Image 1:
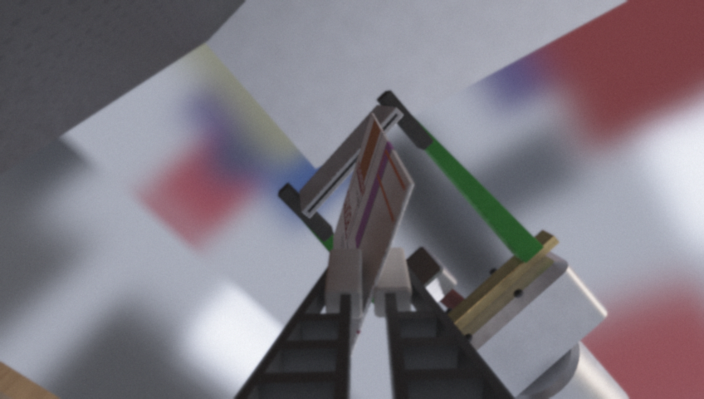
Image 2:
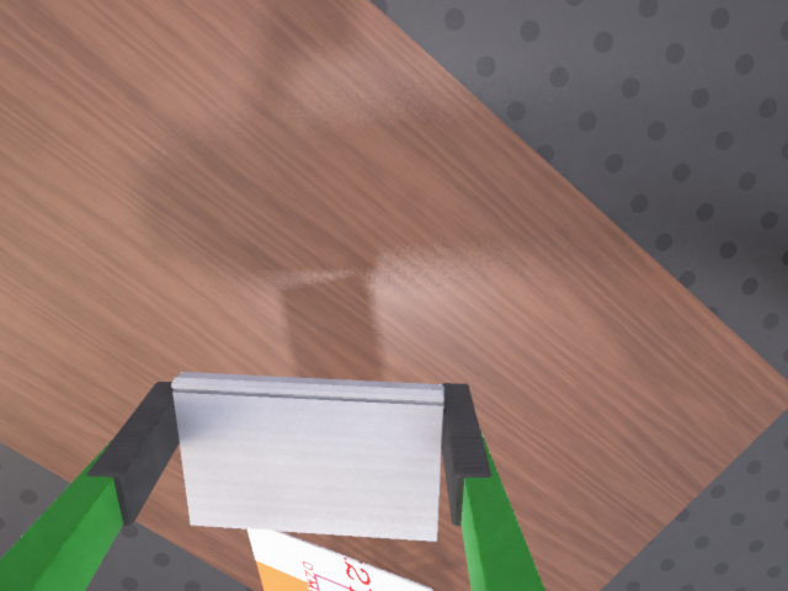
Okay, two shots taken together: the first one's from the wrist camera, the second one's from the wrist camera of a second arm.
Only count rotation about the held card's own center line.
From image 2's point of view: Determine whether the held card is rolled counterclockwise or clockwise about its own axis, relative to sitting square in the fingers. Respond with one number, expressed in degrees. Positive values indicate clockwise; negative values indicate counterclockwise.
-19
